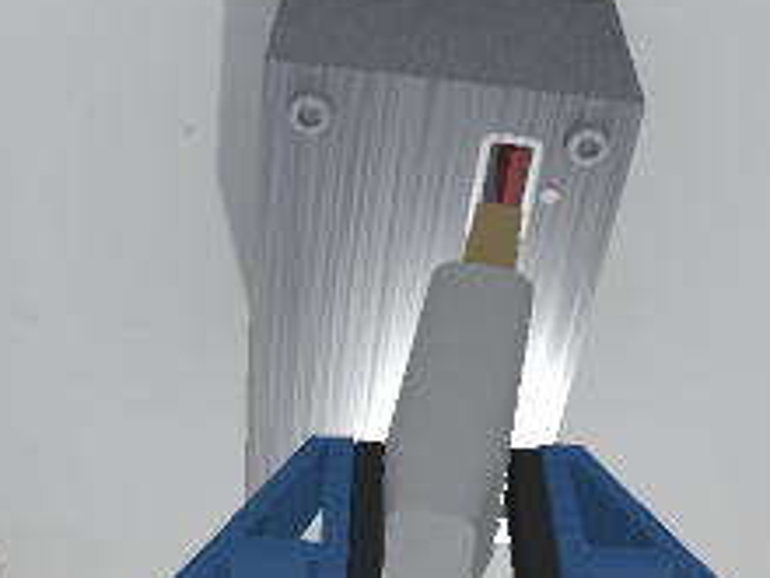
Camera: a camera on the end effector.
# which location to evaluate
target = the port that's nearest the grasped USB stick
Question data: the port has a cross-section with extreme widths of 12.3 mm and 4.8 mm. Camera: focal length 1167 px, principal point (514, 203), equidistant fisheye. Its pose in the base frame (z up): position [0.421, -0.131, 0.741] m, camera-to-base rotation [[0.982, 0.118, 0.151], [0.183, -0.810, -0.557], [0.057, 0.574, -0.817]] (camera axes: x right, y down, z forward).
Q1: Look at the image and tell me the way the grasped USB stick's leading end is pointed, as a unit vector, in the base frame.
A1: [0.17, 0.01, -0.99]
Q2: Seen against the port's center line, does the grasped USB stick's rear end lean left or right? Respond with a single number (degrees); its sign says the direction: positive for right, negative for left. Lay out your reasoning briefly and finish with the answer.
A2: Leading end at (494, 253)
30 mm back along its center line: (445, 480)
If it were straight, that would be at (511, 488)
The difference has a component of 64.8 px left
At about 12.89 px/mm, that's 64.8 / 12.89 = 5.0 mm
Its rear end leans asin(5.0 / 30) = 10° that way, so its leading end points right
Answer: -10
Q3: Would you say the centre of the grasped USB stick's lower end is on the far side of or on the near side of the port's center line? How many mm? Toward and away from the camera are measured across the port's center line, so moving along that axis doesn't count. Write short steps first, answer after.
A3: Leading end at (494, 253), port at (503, 189)
Gap along the axis ≈ 18.7 mm
Pushed straight in, it lands at (487, 150)
Its miss has a component of 40.5 px to the near side
Scale that way ≈ 7.48 px/mm
Offset = 40.5 / 7.48 = 5.4 mm
Answer: 5.4 mm to the near side
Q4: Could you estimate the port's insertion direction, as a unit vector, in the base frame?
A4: [0.00, 0.00, -1.00]
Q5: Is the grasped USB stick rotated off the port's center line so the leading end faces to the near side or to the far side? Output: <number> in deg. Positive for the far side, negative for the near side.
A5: 2
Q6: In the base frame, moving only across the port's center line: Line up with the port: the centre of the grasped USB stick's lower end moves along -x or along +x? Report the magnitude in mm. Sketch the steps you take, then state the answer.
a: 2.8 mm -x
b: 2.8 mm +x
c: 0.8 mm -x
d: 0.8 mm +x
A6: Move right ≈ 1.5 mm, along [0.97, 0.24, 0.00]
Move to the far side ≈ 5.4 mm, along [0.24, -0.97, 0.00]
x: 1.5 × 0.97 + 5.4 × 0.24 = 2.8 mm
Answer: b
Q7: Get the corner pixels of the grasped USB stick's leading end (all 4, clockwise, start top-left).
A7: (477, 199), (524, 206), (510, 304), (466, 297)
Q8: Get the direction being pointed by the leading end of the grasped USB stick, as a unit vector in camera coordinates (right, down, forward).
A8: [0.11, -0.55, 0.83]
